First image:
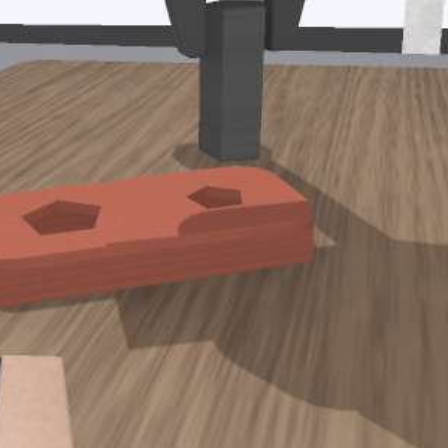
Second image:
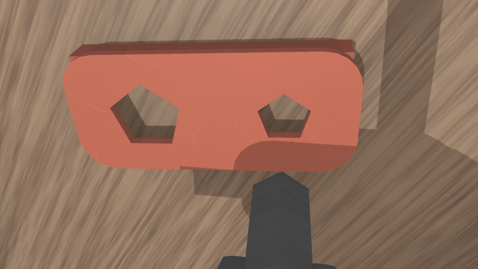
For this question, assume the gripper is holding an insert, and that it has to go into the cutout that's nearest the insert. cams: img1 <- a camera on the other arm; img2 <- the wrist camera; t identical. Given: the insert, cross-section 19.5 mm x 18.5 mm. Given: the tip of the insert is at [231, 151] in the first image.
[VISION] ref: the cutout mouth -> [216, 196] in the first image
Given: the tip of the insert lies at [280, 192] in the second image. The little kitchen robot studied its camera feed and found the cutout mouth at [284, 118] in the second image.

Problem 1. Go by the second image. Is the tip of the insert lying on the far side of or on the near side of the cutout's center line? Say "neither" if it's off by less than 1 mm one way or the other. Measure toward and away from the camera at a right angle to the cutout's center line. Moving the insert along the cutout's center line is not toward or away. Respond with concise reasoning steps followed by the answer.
The second image: tip at [280, 192], cutout at [284, 118]
The first image: tip at [231, 151], cutout at [216, 196]
Let g be the gap along the axis, d the offset away from the second image's camera, and s the offset to the right in the second image
s ≈ -0.2 mm
In the second image it looks 26.2 mm out along the axis: 0.5 g + 0.86 d = 26.2
In the first image it looks 14.1 mm out along the axis: 0.92 g - 0.38 d + 0.12 s = 14.1
Solving: g = 22.5 mm, d = 17.4 mm
So: Far side

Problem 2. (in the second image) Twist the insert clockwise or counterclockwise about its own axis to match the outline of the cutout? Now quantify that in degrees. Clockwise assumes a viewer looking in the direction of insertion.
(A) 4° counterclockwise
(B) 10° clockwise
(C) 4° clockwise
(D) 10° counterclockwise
A

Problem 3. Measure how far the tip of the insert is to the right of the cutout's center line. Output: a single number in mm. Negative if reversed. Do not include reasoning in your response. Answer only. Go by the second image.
-0.2
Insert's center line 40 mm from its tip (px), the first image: [234, 25]
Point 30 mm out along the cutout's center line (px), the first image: [215, 114]
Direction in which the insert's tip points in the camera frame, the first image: [0.05, 0.95, 0.32]
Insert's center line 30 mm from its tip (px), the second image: [278, 260]
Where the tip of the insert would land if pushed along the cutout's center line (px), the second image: [281, 155]
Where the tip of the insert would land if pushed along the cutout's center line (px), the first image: [232, 217]

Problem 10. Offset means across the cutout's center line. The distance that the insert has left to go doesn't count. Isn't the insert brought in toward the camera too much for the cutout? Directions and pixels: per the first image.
Yes
